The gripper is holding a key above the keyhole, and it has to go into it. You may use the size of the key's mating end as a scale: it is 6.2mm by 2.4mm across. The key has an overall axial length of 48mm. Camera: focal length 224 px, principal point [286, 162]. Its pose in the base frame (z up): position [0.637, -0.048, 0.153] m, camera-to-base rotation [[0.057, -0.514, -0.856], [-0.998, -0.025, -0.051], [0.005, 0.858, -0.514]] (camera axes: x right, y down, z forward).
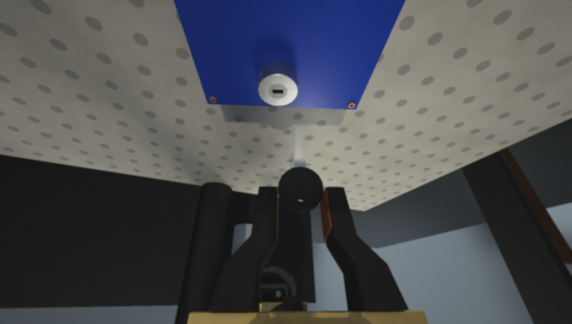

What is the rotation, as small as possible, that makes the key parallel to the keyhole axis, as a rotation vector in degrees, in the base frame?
[-1, 16, 0]
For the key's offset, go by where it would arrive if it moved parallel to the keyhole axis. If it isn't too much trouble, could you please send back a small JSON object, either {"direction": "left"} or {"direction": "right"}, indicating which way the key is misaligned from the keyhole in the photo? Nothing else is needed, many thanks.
{"direction": "right"}
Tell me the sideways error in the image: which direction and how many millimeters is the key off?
Right, 12.9 mm
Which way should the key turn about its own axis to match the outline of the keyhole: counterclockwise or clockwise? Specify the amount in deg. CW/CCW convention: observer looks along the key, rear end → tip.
Hard to tell from this view: probably between 29° clockwise and 2° counterclockwise. A closer look or another angle would help.
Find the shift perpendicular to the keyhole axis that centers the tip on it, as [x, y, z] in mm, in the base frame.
[-0.6, 12.9, 0.0]
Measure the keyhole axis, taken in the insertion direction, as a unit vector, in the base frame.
[0.00, 0.00, -1.00]
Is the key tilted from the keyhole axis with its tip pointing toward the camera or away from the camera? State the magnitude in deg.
toward, 16°
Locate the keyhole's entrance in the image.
[278, 91]
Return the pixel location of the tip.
[299, 127]
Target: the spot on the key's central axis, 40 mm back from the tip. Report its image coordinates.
[300, 197]
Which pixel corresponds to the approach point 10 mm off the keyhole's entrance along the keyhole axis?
[277, 102]
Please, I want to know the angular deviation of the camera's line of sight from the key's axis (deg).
67°
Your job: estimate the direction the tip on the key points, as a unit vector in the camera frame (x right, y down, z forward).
[0.00, -0.97, 0.25]
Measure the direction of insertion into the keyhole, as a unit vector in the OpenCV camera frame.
[0.00, -0.86, 0.51]
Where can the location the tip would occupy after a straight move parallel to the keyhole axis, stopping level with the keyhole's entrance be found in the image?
[297, 91]
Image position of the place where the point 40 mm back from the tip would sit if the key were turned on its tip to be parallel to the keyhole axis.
[302, 191]
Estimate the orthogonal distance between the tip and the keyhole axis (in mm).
12.9 mm
